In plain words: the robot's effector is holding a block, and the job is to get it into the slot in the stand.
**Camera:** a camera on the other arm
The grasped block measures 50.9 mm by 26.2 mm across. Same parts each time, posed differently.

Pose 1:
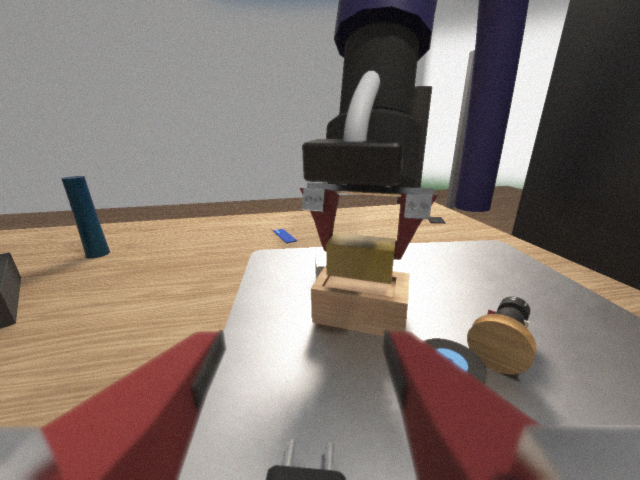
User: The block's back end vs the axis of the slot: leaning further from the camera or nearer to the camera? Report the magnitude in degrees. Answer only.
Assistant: 0 degrees

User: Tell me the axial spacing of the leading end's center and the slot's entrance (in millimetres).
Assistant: 8.7 mm

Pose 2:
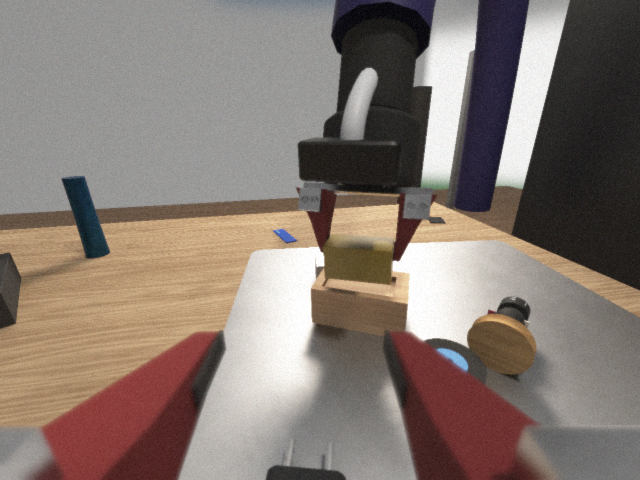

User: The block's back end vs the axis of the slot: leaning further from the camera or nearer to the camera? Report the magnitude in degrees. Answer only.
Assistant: Nearer, 1 degree

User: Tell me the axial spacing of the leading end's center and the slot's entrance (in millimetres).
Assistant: 9.8 mm

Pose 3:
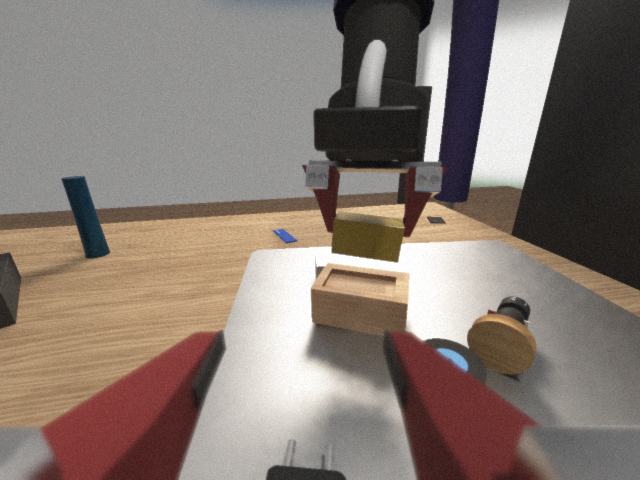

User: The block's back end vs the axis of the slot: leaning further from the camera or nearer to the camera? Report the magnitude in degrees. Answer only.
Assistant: Further, 3 degrees

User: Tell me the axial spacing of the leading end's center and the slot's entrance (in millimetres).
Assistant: 26.9 mm

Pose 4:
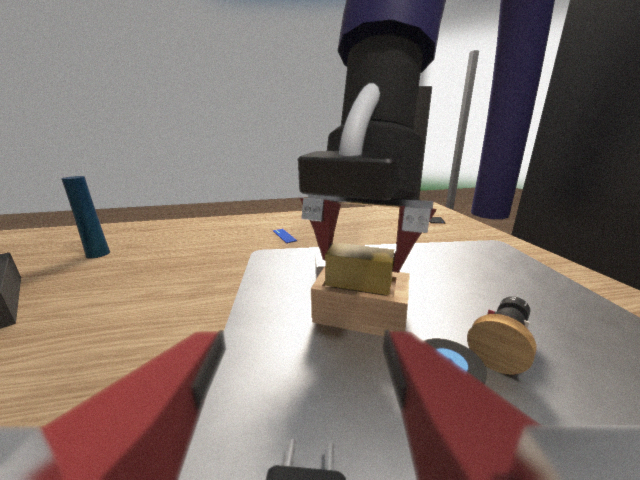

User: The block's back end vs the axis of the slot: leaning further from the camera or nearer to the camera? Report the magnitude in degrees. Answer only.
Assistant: 0 degrees

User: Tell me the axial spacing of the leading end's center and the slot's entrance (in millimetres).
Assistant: 0.8 mm

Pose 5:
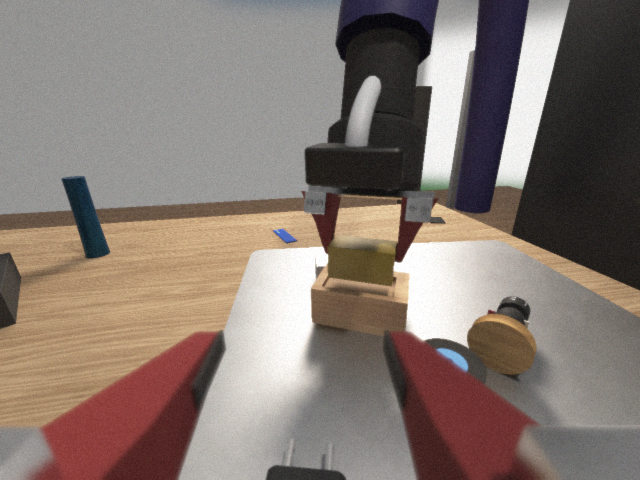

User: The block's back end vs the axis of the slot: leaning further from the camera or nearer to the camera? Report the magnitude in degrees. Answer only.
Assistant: 0 degrees

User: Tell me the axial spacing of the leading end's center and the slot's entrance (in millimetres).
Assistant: 5.8 mm

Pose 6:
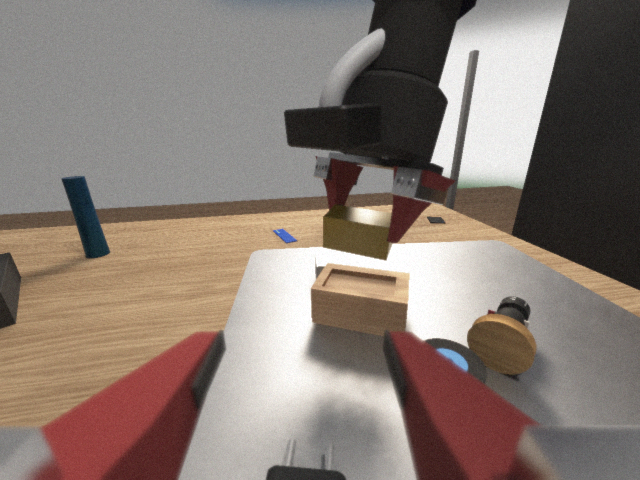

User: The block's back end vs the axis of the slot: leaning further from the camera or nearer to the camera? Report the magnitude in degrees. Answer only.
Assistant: Nearer, 7 degrees

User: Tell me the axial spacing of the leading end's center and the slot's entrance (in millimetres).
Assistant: 29.9 mm

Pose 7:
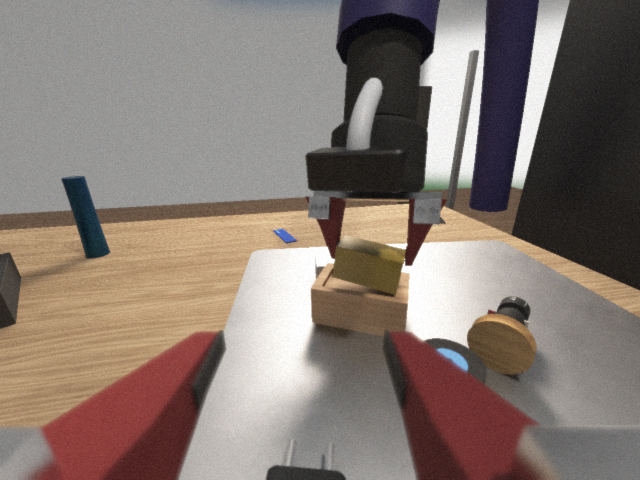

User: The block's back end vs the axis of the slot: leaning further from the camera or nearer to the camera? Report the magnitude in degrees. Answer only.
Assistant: Nearer, 1 degree

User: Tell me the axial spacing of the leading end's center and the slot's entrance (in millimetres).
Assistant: 4.6 mm

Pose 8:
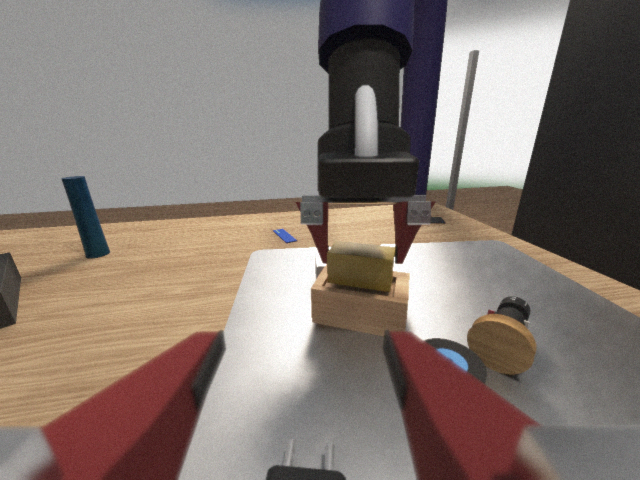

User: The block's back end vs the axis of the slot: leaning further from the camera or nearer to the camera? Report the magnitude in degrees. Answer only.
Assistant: 0 degrees

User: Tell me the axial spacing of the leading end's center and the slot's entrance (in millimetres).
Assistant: 0.2 mm
